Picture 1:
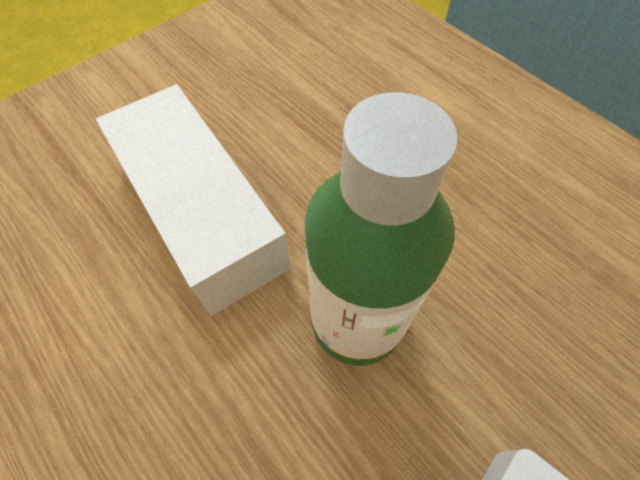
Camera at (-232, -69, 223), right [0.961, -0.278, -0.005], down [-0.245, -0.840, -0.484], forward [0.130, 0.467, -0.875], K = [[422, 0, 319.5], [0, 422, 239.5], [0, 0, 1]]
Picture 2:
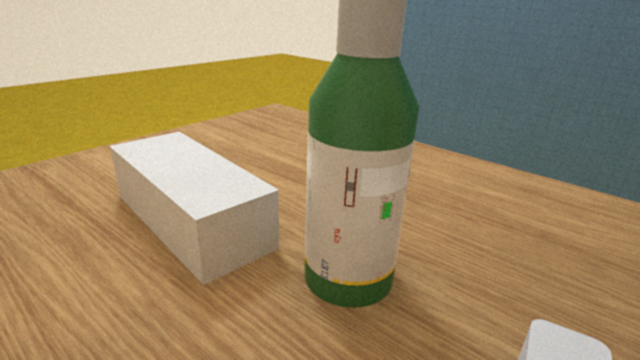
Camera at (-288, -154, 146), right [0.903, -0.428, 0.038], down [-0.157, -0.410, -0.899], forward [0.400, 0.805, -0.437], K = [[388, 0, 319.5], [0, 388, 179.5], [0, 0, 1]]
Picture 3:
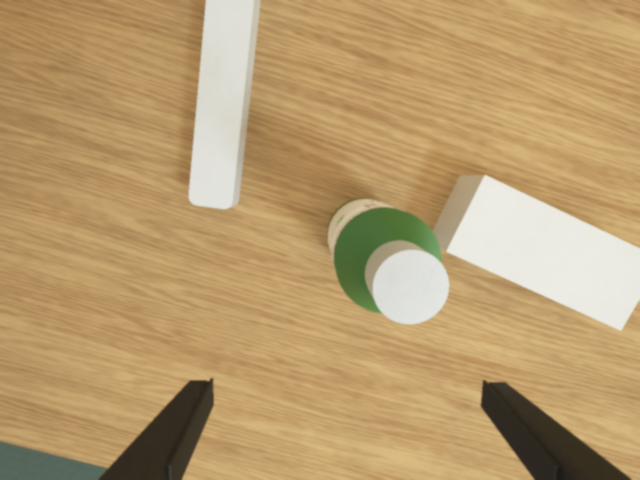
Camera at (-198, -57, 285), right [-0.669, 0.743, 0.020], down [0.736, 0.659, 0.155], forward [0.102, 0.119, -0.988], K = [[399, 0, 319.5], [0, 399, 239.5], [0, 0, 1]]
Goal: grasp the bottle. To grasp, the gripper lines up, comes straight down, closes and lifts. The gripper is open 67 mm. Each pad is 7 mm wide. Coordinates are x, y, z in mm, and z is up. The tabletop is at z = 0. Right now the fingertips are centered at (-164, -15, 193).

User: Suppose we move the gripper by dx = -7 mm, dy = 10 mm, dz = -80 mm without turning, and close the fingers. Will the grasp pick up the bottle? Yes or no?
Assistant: No

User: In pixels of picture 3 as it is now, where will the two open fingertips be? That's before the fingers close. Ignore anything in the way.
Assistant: (284, 298) and (433, 300)

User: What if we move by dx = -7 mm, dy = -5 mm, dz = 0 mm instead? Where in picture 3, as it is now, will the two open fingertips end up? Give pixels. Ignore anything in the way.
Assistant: (215, 356) and (487, 359)

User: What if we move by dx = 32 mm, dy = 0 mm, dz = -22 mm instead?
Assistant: (164, 425) and (379, 426)
